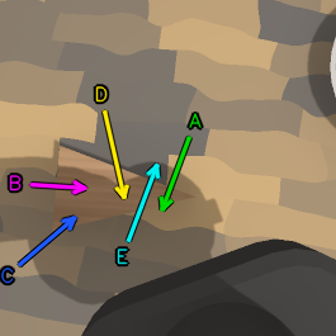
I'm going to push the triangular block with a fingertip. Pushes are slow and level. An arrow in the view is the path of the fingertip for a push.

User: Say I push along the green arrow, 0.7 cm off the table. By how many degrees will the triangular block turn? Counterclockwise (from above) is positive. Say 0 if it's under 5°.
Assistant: -28
